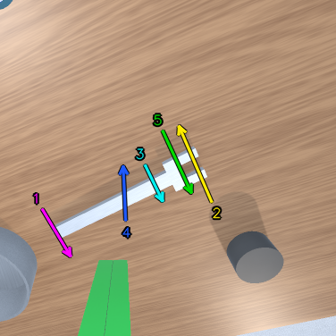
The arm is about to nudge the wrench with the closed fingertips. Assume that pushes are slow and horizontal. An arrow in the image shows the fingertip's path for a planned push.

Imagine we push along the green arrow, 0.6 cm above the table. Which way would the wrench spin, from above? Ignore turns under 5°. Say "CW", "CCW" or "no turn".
CW
